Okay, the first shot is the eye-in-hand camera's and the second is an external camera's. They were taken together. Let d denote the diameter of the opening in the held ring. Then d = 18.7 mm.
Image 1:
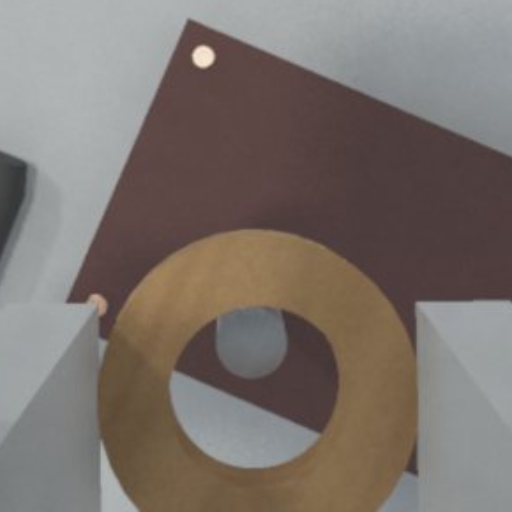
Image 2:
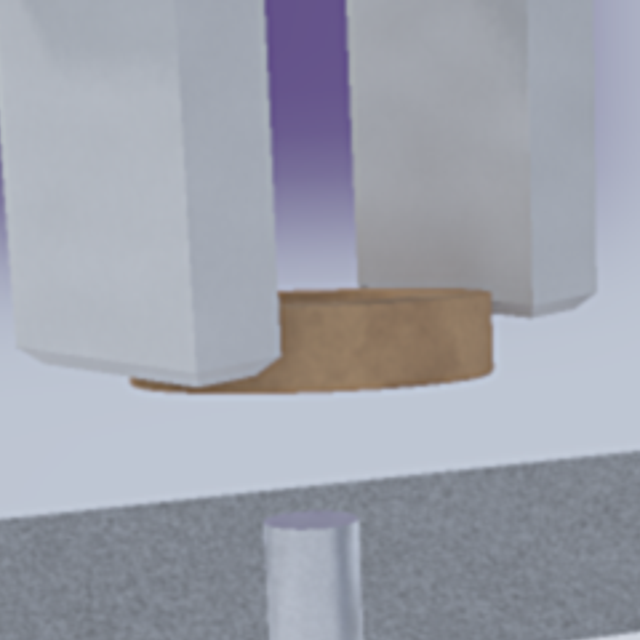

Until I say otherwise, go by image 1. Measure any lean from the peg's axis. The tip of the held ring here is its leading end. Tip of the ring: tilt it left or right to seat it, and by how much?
Right by 2.7°

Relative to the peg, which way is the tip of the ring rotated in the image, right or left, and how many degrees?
Left, 2.7 degrees

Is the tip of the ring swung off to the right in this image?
No.

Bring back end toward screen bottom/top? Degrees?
Toward screen bottom, 2.9°

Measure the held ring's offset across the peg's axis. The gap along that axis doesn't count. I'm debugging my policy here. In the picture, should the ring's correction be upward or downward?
Upward

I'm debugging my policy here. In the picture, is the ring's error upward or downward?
Downward
